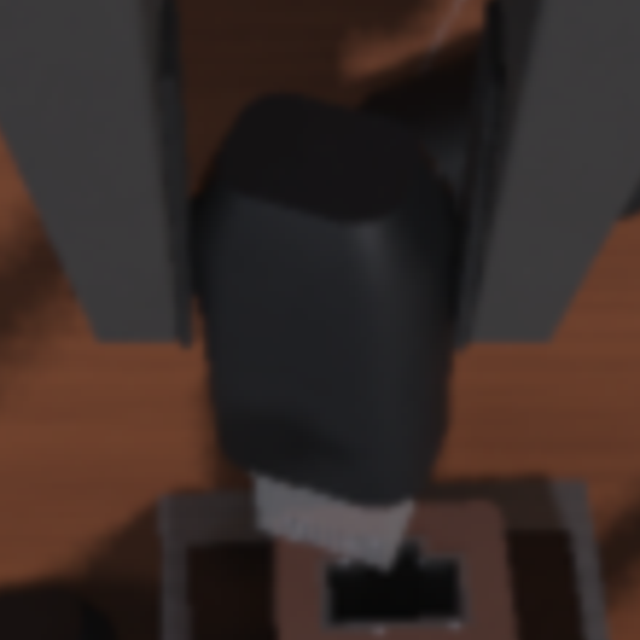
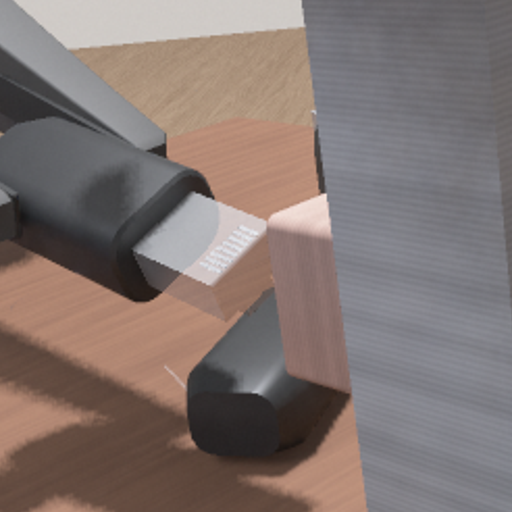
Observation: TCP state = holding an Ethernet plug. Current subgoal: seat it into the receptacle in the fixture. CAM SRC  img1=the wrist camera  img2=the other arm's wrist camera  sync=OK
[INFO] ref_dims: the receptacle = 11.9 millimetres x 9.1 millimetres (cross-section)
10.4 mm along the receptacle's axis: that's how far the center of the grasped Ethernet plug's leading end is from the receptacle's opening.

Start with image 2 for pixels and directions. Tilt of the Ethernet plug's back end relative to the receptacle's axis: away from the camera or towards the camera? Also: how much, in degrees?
6.5° towards
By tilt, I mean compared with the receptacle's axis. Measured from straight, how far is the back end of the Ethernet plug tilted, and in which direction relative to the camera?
6.5°, toward the camera
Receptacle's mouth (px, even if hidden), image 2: (339, 271)
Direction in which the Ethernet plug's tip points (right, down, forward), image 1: [0.05, 0.37, 0.93]
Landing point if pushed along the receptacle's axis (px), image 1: (337, 592)
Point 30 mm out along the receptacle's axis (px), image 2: (182, 237)
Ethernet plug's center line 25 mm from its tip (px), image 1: (329, 359)
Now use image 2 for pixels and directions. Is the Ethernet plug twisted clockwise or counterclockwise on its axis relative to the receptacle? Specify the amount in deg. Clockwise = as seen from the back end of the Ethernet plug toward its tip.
23.7° clockwise
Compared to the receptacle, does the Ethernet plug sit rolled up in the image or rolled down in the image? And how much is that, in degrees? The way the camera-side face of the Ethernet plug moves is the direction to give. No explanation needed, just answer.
23.7° down
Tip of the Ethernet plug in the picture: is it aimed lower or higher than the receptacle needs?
lower
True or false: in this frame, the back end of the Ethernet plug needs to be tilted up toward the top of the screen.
False
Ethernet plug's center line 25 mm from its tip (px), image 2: (119, 216)
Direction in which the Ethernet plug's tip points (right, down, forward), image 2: [0.73, 0.28, -0.62]
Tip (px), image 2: (250, 273)
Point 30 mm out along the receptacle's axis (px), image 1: (401, 361)
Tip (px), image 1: (337, 518)
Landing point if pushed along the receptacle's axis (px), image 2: (309, 287)
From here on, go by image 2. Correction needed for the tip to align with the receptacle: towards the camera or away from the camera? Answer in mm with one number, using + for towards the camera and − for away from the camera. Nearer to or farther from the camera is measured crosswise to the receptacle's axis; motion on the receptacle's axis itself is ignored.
-4.4
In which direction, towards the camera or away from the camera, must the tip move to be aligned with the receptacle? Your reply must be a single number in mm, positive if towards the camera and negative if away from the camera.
-4.4
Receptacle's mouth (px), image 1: (394, 591)
